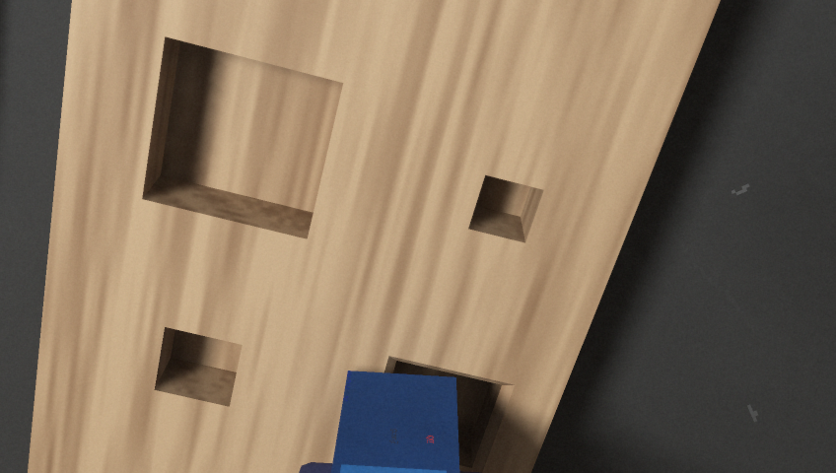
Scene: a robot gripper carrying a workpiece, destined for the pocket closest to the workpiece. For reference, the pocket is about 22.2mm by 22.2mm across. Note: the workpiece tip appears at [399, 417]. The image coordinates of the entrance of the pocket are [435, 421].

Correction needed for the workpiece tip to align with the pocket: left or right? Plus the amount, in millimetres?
7 mm right
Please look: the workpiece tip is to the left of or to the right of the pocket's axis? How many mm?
7 mm left
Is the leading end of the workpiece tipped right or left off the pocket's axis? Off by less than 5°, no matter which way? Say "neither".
neither
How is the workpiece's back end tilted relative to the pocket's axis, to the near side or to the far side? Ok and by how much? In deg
1° to the near side
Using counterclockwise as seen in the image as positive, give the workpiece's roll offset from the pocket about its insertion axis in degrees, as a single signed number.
11
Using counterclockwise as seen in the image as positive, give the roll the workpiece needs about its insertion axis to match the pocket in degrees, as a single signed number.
-11
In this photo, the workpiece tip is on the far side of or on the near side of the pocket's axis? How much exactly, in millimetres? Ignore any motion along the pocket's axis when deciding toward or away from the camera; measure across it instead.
2 mm to the near side
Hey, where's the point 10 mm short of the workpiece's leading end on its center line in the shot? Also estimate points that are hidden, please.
[397, 448]
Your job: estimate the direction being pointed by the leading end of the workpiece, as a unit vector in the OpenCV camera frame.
[0.02, -0.40, 0.92]
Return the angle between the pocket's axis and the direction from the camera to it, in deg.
37
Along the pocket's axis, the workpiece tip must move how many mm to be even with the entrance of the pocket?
2 mm
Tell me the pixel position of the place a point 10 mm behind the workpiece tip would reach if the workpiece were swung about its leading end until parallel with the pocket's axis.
[397, 448]
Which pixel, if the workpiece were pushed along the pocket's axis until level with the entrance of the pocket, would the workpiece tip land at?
[399, 412]
